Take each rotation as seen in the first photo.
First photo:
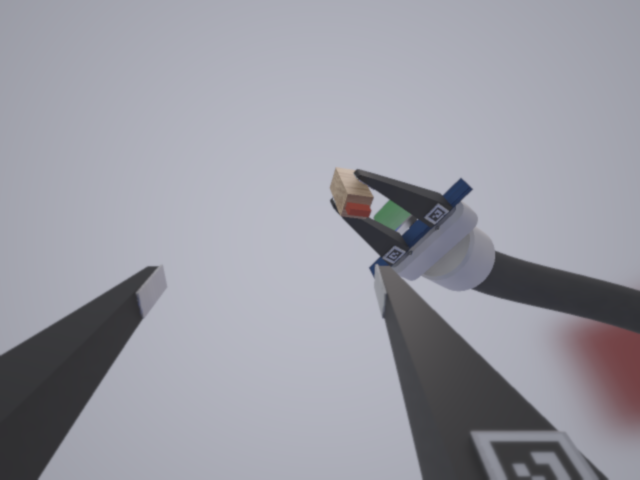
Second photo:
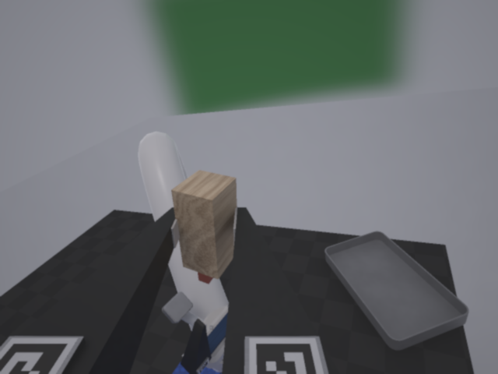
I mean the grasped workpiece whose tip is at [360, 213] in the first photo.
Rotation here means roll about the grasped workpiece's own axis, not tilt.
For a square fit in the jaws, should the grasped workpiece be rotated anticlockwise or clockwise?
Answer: Clockwise
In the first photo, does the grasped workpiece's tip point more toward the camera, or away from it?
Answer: Toward
